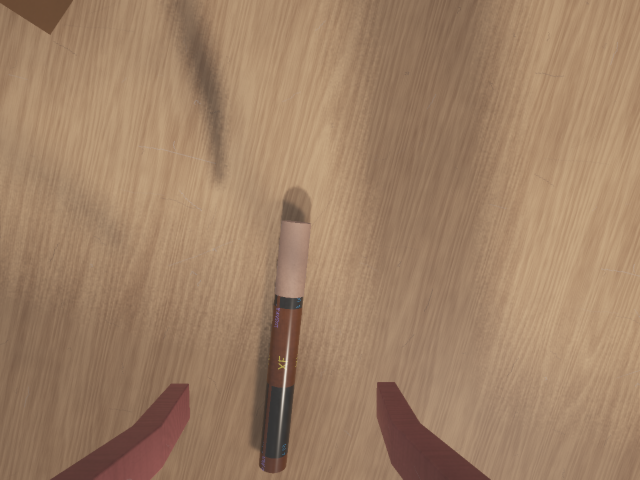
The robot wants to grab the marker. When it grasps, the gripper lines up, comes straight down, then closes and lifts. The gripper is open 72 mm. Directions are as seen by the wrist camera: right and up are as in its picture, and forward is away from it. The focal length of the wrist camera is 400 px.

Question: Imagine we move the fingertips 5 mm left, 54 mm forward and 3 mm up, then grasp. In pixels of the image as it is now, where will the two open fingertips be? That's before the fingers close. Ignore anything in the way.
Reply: (214, 354) and (353, 353)

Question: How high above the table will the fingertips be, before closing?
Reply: 23 mm

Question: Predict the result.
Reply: The fingers miss it, and close on air.

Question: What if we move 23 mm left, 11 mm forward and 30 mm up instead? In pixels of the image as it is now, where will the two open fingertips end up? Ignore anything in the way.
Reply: (141, 317) and (316, 316)

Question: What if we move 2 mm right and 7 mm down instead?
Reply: (194, 419) and (381, 417)

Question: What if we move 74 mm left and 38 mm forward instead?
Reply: (60, 369) and (211, 368)

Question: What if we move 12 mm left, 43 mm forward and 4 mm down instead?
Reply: (193, 374) and (340, 373)
